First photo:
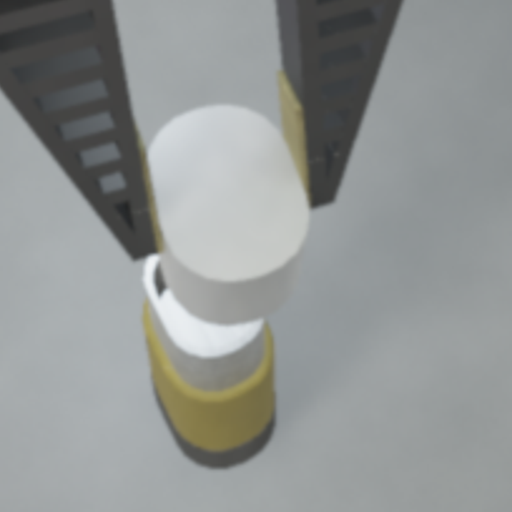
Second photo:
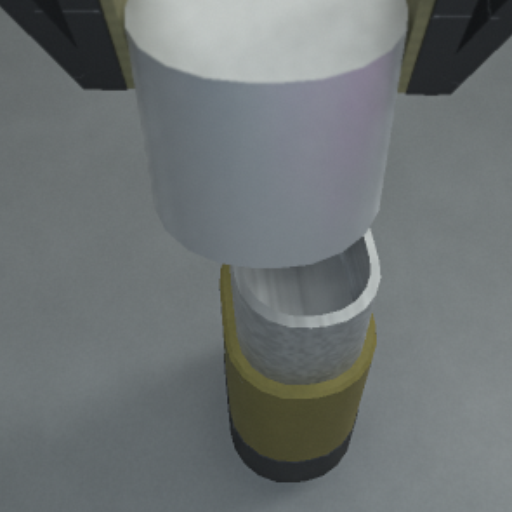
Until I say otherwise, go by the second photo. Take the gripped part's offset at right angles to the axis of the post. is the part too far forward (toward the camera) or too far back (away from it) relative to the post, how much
too far forward, 0.8 mm
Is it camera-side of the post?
Yes.
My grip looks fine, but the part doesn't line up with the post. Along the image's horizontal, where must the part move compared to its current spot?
To the right of it.
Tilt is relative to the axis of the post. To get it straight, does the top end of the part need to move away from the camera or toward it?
Toward
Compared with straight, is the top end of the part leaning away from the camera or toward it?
Away
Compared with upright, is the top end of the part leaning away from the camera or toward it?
away
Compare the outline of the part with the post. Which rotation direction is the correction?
Counterclockwise
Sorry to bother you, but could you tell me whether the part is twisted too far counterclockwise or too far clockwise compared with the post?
Clockwise
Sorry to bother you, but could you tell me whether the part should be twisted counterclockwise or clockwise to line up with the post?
Counterclockwise
